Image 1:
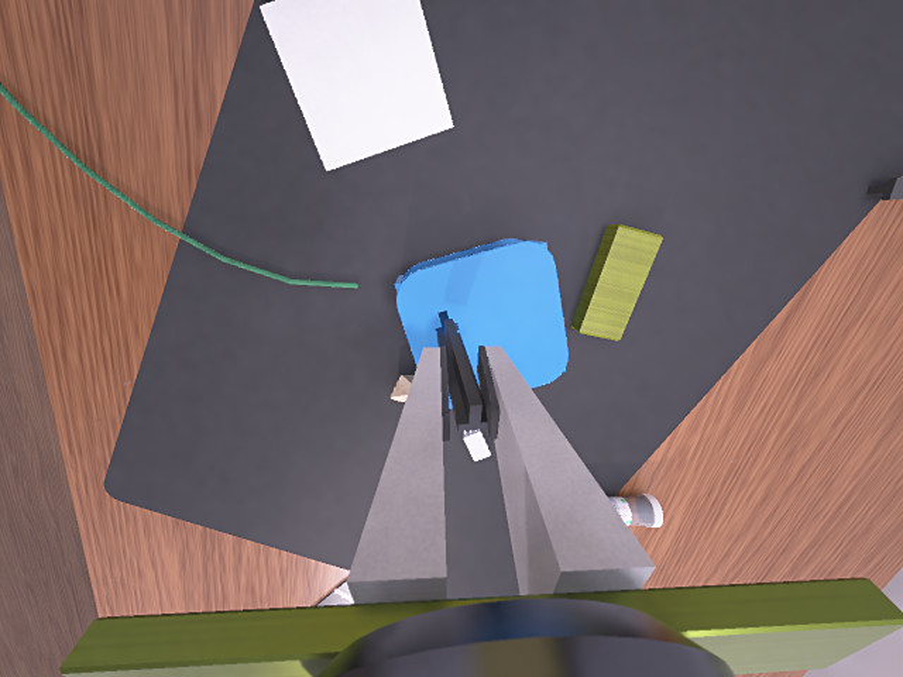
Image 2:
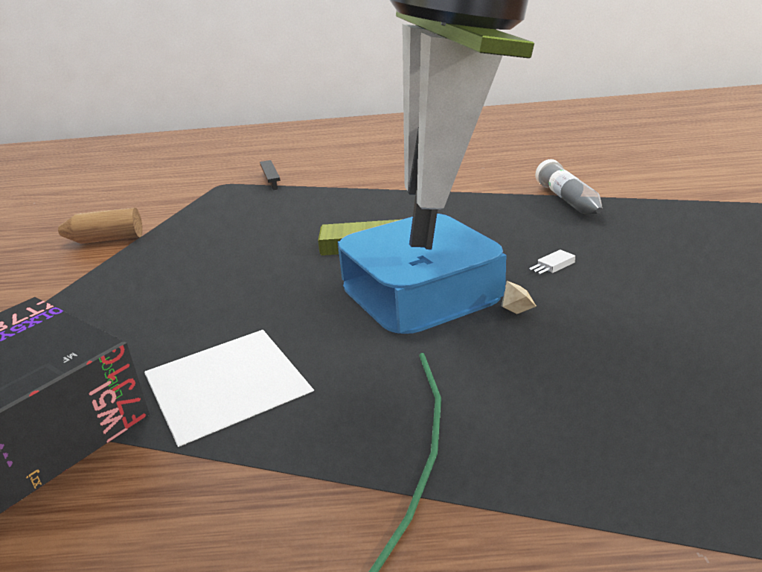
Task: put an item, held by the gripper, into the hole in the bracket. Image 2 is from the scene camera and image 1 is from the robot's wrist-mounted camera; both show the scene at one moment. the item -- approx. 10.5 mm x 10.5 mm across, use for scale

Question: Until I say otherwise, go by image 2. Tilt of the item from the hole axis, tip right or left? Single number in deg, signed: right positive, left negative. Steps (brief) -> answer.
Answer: Tip at (419, 246)
10 mm back along its center line: (421, 228)
If it were straight, that would be at (418, 228)
The difference has a component of 3.4 px right
At about 1.94 px/mm, that's 3.4 / 1.94 = 1.8 mm
Its back end leans asin(1.8 / 10) = 10° that way, so its tip points left
So: -10

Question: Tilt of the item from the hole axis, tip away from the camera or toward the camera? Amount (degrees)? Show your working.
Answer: Tip at (419, 246)
10 mm back along its center line: (421, 228)
If it were straight, that would be at (418, 228)
The difference has a component of 1.1 px away from the camera
At about 0.78 px/mm, that's 1.1 / 0.78 = 1.4 mm
Its back end leans asin(1.4 / 10) = 8° that way, so its tip points toward the camera
So: toward, 8 degrees

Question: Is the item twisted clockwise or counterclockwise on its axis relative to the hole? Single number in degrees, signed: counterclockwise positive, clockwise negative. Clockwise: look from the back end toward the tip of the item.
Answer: -15
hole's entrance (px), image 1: (445, 322)
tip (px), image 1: (448, 329)
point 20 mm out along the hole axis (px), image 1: (448, 336)
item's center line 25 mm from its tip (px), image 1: (458, 361)
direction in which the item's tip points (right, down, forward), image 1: [-0.16, -0.52, 0.84]
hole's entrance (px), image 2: (419, 261)
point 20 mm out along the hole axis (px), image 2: (417, 226)
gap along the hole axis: 8.4 mm
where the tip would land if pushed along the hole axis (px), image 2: (420, 260)
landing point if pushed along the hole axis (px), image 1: (447, 323)

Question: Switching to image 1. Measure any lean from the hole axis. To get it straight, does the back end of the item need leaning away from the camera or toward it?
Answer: Toward the camera
